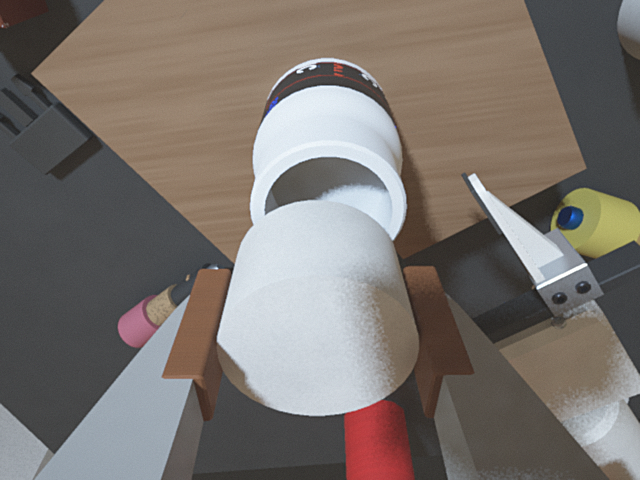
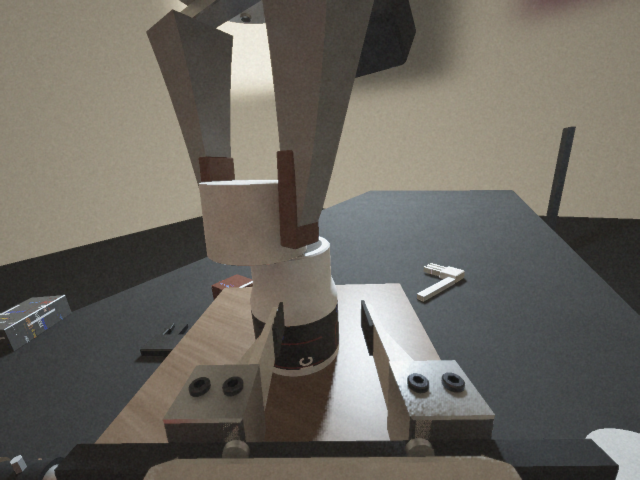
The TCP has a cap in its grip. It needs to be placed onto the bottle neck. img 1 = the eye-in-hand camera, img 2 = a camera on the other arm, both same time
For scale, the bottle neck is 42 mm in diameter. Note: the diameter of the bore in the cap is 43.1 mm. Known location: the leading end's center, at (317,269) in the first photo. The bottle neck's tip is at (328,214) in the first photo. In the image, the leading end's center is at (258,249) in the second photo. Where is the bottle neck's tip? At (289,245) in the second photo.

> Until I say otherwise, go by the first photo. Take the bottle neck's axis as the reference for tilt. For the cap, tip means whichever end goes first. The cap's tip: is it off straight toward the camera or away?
Away, by 3°.
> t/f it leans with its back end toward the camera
true
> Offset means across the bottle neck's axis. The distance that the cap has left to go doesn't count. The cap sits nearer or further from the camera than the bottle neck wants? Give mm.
Further, 18 mm.
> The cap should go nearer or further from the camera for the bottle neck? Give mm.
Nearer, 18 mm.
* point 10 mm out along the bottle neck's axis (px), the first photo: (328,236)
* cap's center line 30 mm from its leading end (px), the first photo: (318,349)
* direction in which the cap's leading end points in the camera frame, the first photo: [-0.01, -0.56, 0.83]
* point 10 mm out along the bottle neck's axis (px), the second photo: (287,226)
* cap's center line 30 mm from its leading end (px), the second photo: (254,185)
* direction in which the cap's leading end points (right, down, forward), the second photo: [0.01, 0.97, 0.25]
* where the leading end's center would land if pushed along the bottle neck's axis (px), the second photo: (259,254)
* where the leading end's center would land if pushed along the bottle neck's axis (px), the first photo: (317,264)
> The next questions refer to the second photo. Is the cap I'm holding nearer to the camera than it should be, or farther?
It's nearer than it should be.
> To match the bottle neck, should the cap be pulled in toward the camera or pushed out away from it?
Pushed out
